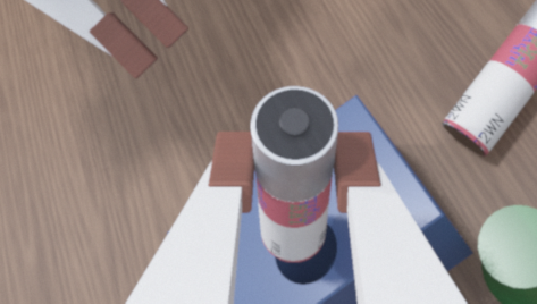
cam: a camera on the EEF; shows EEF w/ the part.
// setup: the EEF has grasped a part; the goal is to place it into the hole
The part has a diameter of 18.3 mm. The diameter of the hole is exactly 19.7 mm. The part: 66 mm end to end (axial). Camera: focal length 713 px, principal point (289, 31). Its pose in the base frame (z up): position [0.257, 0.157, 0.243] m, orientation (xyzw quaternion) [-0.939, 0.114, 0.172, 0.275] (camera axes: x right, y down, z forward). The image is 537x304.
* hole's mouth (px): (305, 249)
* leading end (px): (293, 230)
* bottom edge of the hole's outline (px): (305, 284)
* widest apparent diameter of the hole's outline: 70 px
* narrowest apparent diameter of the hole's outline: 61 px
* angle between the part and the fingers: 58°
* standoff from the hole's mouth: 10.0 mm
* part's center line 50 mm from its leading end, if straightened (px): (209, 173)
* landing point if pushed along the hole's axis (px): (306, 239)
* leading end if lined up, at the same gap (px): (292, 241)

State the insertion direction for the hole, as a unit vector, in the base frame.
[0.00, 0.00, -1.00]

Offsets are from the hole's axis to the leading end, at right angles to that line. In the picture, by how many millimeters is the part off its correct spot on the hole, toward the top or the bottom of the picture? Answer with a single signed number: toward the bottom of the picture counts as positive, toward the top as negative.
-3.0 mm

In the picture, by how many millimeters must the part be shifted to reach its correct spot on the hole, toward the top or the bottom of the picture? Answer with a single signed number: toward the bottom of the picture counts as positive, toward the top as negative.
+3.0 mm

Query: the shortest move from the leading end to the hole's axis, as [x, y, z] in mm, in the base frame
[-0.7, -2.9, 0.0]

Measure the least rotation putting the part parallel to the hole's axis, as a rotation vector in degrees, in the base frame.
[1, -23, 0]

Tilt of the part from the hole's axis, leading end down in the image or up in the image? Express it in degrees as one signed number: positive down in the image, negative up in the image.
+4

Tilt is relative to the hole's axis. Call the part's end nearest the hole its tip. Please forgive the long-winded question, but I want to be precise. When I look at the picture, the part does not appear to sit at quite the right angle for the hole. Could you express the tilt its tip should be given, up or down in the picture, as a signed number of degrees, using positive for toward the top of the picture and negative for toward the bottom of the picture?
+4°
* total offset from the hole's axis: 3.0 mm
